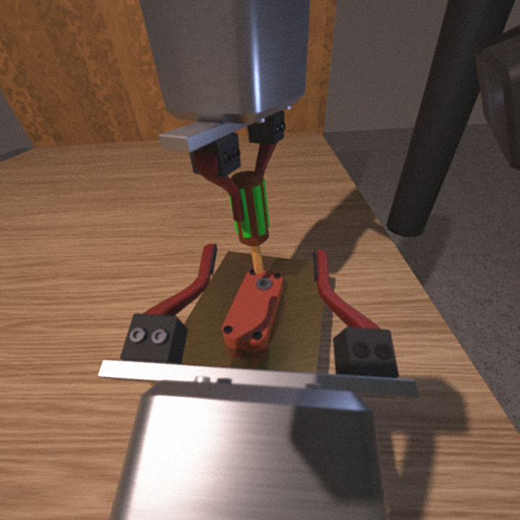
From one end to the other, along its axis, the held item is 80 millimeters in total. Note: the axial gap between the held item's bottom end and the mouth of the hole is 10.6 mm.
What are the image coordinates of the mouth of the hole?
(263, 282)
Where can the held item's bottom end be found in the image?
(259, 271)
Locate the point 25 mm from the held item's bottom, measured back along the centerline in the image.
(255, 246)
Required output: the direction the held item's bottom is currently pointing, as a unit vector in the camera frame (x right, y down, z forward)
[0.11, 0.80, 0.58]
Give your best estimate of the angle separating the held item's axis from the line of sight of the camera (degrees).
51.9
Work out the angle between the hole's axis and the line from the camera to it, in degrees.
45.6
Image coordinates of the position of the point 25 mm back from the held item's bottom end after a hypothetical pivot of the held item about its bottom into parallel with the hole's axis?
(257, 247)
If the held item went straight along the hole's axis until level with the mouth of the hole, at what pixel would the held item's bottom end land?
(259, 281)
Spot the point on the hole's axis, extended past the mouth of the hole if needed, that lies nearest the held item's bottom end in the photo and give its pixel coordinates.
(263, 273)
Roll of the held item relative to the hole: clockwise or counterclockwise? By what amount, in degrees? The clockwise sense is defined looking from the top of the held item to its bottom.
Hard to tell from this view: somewhere between 21.0° clockwise and 17.0° counterclockwise. I'd look again from closer, or from another side.
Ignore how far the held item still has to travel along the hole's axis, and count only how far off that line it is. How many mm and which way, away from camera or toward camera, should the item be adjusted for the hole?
2.5 mm toward the camera.
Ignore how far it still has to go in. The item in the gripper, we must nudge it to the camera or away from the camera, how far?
To the camera, 2.5 mm.
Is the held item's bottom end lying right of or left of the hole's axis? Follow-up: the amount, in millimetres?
3.3 mm left
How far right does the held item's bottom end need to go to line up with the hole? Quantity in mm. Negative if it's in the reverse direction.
+3.3
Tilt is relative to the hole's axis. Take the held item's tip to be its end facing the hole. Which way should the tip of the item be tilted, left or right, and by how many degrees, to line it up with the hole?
Left, 3.2 degrees
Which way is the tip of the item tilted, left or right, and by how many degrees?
Right, 3.2 degrees
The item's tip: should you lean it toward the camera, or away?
away
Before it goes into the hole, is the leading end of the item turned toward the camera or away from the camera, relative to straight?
toward
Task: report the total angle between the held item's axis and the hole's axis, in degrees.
4.9
